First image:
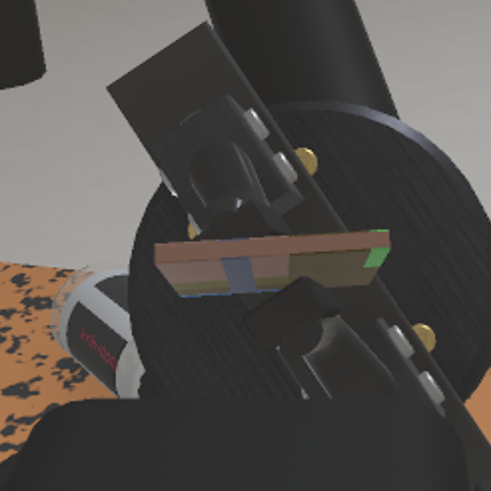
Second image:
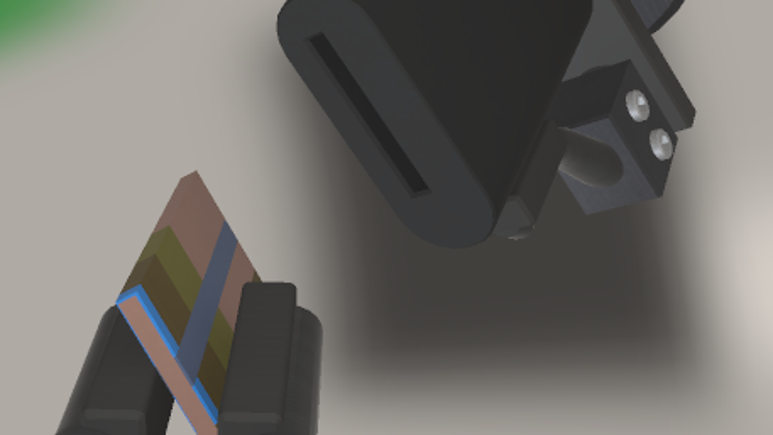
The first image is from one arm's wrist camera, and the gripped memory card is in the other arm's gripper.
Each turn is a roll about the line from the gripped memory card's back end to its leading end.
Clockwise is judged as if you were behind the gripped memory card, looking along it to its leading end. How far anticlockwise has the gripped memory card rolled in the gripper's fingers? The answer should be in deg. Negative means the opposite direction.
30
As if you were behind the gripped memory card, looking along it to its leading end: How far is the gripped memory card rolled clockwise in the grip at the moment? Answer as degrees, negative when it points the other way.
-30
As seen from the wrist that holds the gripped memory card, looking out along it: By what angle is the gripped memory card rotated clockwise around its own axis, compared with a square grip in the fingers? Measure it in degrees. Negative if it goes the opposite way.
-30
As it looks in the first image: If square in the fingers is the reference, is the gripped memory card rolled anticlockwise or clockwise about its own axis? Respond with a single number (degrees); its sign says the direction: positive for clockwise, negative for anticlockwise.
30
